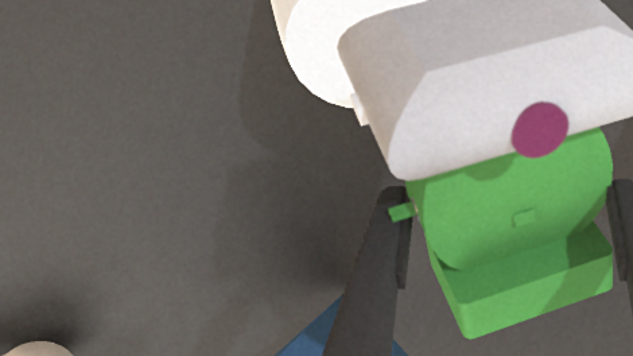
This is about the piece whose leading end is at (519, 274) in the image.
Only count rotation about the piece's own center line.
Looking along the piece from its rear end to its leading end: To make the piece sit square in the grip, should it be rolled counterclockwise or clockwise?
clockwise
